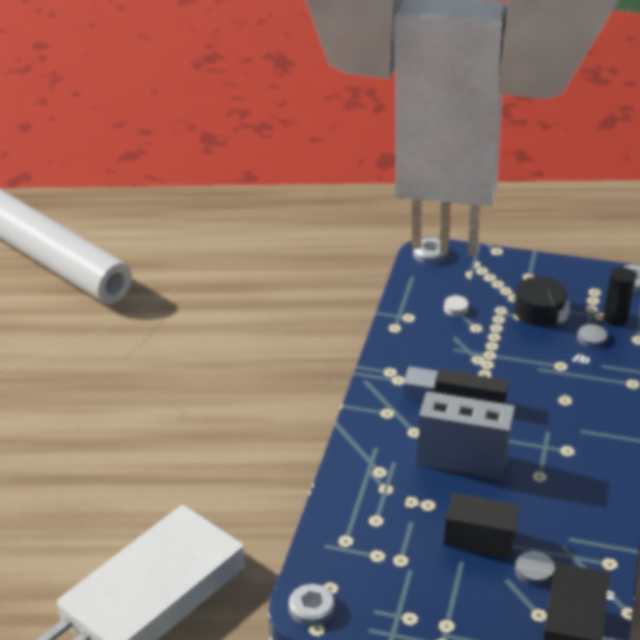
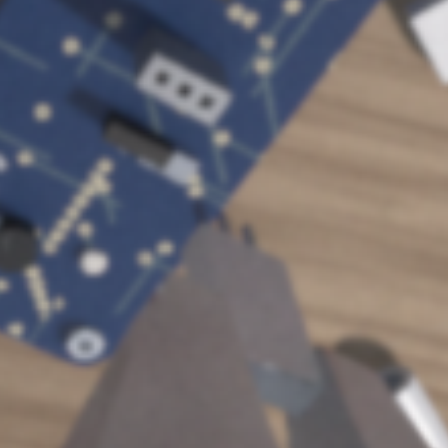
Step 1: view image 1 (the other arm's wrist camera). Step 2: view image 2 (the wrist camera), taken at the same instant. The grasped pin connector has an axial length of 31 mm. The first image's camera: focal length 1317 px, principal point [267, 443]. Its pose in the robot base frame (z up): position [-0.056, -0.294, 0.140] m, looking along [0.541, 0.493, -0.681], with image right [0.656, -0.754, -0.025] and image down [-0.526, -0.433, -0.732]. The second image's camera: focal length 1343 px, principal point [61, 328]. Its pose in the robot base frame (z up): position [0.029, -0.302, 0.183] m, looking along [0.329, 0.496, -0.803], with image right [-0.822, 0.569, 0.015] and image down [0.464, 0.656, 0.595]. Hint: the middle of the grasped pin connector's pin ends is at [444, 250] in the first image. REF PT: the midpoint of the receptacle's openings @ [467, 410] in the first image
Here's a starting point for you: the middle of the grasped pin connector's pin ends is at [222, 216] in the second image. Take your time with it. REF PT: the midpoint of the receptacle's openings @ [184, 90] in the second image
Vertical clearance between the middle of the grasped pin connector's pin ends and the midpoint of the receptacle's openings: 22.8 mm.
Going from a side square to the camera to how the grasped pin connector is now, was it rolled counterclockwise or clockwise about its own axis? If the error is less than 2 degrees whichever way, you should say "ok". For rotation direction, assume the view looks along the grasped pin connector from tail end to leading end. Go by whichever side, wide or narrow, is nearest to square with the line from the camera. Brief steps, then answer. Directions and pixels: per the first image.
Across its leading end, its midline runs from [412, 247] to [477, 253]
Square to the camera, that would run from [411, 250] to [477, 250]
So it's rolled about 9° clockwise
Answer: Clockwise
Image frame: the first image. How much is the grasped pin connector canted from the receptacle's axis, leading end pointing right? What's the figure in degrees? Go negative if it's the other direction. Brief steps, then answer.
Leading end at [444, 250]
30 mm back along its center line: [451, 19]
If it were straight, that would be at [462, 20]
The difference has a component of 11.8 px left
At about 9.28 px/mm, that's 11.8 / 9.28 = 1.3 mm
Its tail end leans asin(1.3 / 30) = 2° that way, so its leading end points right
Answer: 2
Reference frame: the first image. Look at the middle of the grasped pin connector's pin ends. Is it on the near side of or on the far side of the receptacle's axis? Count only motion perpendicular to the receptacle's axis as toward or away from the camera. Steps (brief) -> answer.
The first image: leading end at [444, 250], receptacle at [467, 410]
The second image: leading end at [222, 216], receptacle at [184, 90]
Let g be the gap along the axis, d the offset away from the first image's camera, and s the offset to the right in the first image
s ≈ -4.7 mm
In the first image it looks 19.5 mm out along the axis: 0.75 g + 0.66 d + 0.01 s = 19.5
In the second image it looks 1.6 mm across the axis (right is positive): -0.6 d - 0.8 s = 1.6
Solving: g = 22.9 mm, d = 3.6 mm
Answer: Far side
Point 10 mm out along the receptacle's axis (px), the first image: [473, 352]
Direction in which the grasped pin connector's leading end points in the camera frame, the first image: [0.07, 0.74, 0.67]
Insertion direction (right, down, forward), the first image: [0.03, 0.73, 0.68]
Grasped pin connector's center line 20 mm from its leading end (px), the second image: [249, 317]
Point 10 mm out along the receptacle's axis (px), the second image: [191, 126]
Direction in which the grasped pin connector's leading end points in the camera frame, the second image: [-0.05, -0.61, 0.79]
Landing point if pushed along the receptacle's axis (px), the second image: [203, 126]
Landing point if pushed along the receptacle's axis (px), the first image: [433, 389]
